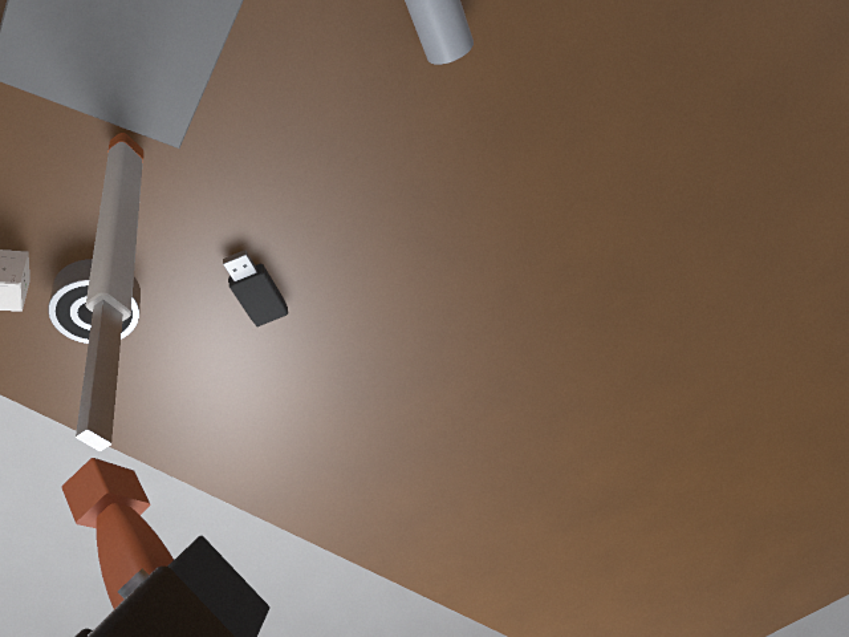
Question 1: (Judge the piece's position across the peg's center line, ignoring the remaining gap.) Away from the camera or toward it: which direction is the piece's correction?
Away from the camera.
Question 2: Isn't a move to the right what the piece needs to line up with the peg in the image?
No
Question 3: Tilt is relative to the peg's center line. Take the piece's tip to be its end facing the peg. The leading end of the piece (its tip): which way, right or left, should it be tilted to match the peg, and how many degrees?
Right, 22°
